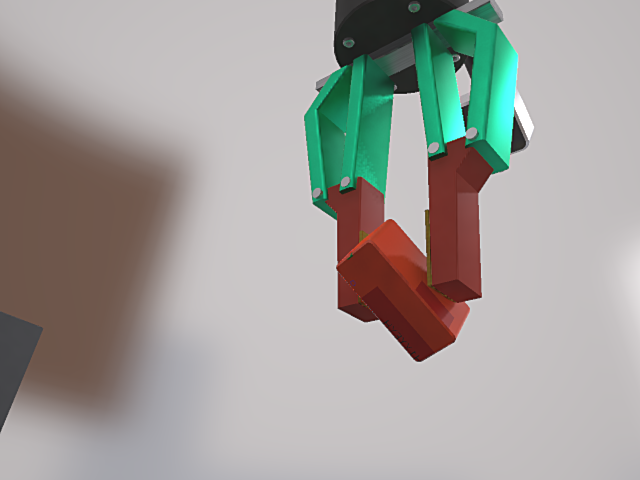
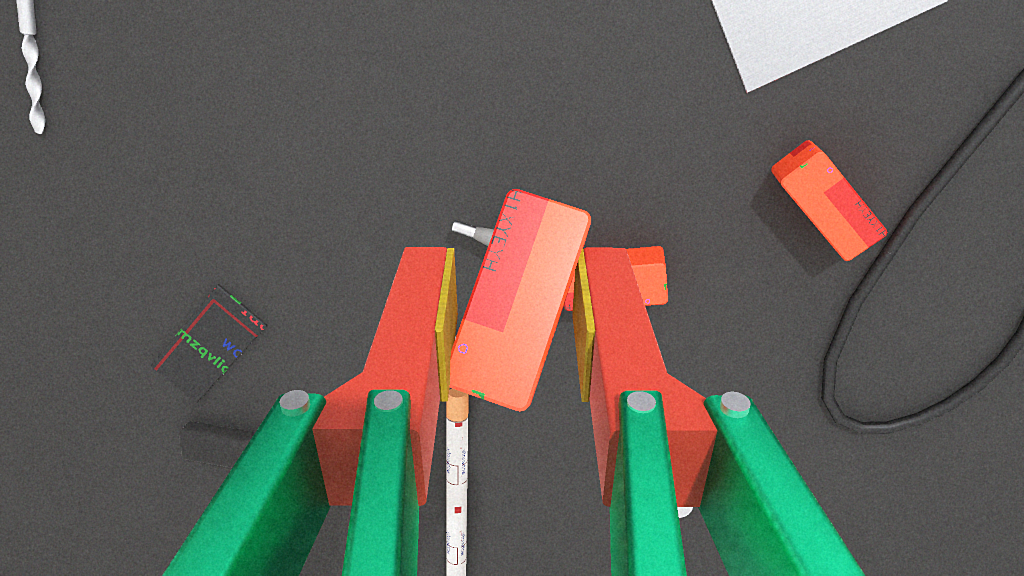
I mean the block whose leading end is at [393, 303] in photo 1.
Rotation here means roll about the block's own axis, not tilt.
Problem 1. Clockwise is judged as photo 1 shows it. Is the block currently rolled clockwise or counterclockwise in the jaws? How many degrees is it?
counterclockwise, 19°

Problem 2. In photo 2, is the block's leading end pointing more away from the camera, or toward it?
away

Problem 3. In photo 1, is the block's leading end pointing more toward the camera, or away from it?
toward

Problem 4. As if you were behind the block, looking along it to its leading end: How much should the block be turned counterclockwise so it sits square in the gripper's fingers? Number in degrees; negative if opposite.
+19
